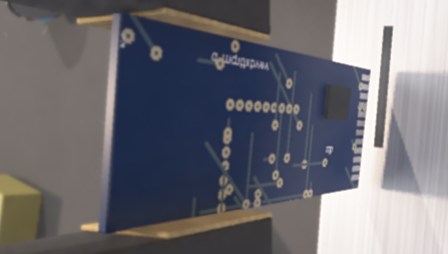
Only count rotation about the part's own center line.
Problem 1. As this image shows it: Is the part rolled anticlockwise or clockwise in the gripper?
Clockwise
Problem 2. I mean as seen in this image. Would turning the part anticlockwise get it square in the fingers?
Yes
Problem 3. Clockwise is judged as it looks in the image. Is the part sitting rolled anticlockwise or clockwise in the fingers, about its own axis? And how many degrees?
7° clockwise
